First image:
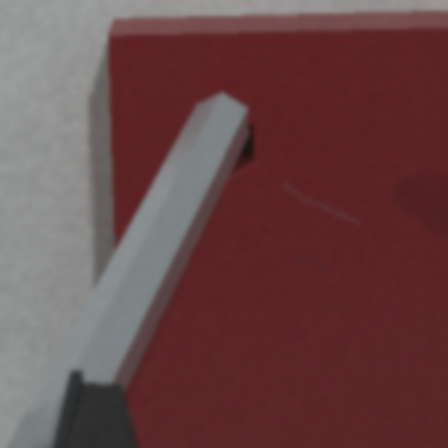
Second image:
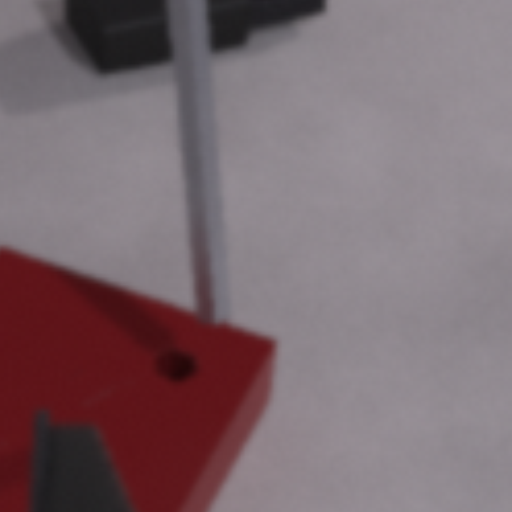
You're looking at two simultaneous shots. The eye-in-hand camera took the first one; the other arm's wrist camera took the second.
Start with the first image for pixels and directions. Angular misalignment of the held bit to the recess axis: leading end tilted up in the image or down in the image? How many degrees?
15° up
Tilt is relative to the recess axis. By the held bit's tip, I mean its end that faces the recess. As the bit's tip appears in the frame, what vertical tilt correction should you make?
Tip tilted down
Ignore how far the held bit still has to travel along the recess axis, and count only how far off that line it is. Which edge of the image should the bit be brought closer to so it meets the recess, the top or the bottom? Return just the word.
bottom
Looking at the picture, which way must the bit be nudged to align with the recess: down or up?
Down
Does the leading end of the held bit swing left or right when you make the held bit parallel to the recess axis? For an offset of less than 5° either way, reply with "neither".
left
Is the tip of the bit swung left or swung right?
It's swung right.
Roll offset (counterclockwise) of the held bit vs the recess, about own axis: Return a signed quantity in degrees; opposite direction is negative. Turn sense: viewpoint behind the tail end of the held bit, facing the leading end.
-1
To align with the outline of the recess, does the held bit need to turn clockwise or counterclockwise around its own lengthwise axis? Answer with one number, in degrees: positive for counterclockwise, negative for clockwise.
1
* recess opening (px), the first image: (225, 146)
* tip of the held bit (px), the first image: (223, 118)
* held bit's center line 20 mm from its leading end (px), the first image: (150, 259)
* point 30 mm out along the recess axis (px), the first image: (229, 247)
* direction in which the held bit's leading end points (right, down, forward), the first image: [0.23, -0.42, 0.88]
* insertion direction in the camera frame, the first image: [0.01, -0.18, 0.98]
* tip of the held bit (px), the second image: (213, 317)
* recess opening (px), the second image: (175, 364)
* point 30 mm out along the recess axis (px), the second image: (194, 150)
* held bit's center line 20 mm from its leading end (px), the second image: (198, 139)
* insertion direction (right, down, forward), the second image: [-0.01, 0.78, 0.63]
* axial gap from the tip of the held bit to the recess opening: 8.6 mm
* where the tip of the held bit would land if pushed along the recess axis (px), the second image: (207, 374)
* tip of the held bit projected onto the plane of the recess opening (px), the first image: (222, 97)
